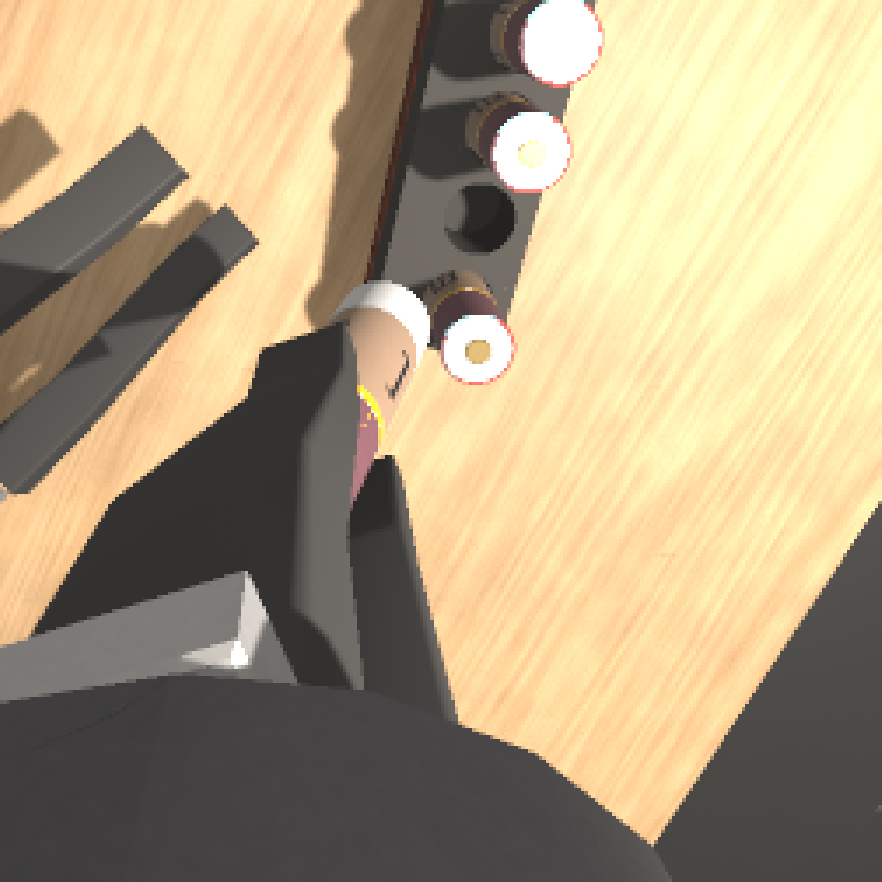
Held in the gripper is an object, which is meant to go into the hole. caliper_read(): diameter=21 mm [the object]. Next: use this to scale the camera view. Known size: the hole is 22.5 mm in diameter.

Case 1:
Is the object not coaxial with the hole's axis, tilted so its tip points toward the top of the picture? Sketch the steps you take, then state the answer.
Tip at (384, 324)
20 mm back along its center line: (361, 363)
If it were straight, that would be at (390, 357)
The difference has a component of 7.3 px toward the bottom of the picture
At about 4.55 px/mm, that's 7.3 / 4.55 = 1.6 mm
Its back end leans asin(1.6 / 20) = 5° that way, so its tip points toward the top of the picture
So: yes
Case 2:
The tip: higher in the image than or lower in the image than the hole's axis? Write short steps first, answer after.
Tip at (384, 324), hole at (479, 219)
Gap along the axis ≈ 87.3 mm
Pushed straight in, it lands at (367, 229)
Its miss has a component of 9.5 px toward the bottom of the picture
Scale that way ≈ 3.18 px/mm
Offset = 9.5 / 3.18 = 3.0 mm
So: lower
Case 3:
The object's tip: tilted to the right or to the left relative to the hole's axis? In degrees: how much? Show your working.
Tip at (384, 324)
20 mm back along its center line: (361, 363)
If it were straight, that would be at (390, 357)
The difference has a component of 28.4 px to the left
At about 4.89 px/mm, that's 28.4 / 4.89 = 5.8 mm
Its back end leans asin(5.8 / 20) = 17° that way, so its tip points to the right
So: 17 degrees right
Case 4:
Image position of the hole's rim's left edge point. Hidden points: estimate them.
(443, 219)
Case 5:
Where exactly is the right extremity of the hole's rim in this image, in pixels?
(516, 218)
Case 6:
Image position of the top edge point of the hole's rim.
(481, 182)
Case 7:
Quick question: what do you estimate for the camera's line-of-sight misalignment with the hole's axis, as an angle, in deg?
16
